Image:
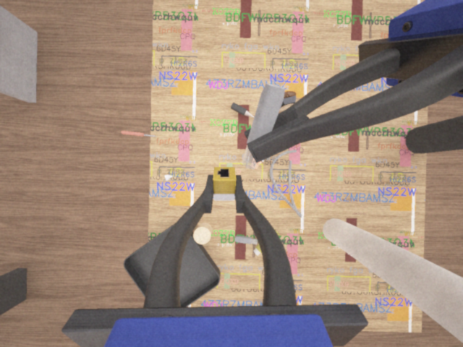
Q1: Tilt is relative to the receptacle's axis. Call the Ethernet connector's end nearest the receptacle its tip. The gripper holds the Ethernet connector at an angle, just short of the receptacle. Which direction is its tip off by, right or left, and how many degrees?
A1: Left, 9.6 degrees
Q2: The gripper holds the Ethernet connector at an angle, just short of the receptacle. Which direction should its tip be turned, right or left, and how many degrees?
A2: Right, 9.6 degrees
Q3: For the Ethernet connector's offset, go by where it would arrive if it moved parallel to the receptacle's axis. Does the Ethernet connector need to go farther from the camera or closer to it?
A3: Farther from the camera, by 6.7 mm.
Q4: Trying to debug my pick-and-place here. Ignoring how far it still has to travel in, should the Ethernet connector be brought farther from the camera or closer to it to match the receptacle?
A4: Farther
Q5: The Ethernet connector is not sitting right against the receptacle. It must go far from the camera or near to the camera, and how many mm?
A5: Far from the camera, by 6.7 mm.
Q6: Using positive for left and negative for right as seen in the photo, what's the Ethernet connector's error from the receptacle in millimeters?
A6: -19.8 mm
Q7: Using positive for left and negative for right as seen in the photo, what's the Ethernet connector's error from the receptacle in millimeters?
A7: -19.8 mm
